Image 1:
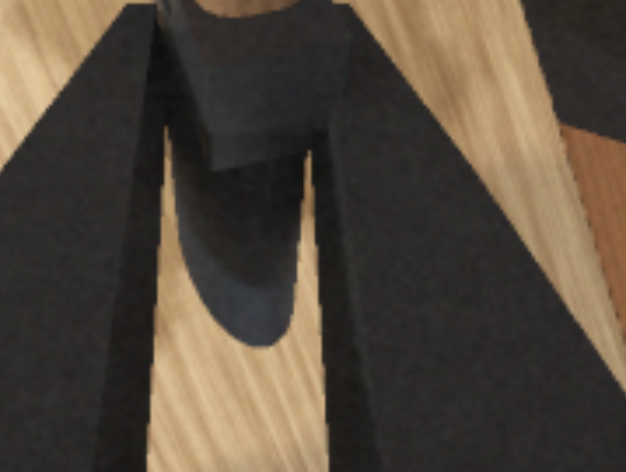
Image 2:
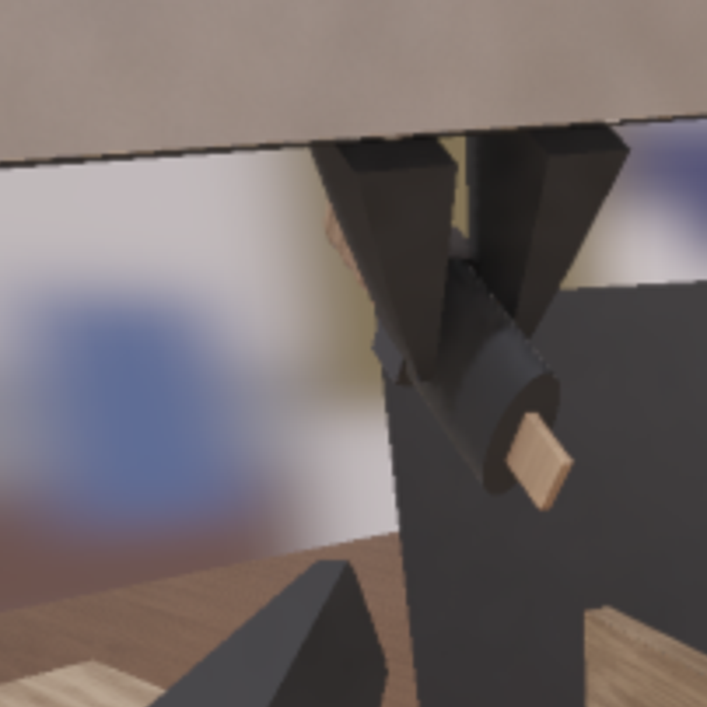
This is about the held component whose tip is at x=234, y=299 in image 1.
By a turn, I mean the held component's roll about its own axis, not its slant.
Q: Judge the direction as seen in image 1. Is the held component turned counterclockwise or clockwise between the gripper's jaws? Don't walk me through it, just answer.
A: counterclockwise
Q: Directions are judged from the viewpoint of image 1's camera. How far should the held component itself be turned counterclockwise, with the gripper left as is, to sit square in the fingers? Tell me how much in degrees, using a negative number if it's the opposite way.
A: -16
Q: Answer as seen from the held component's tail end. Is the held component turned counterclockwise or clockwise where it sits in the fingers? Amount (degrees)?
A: counterclockwise, 16 degrees
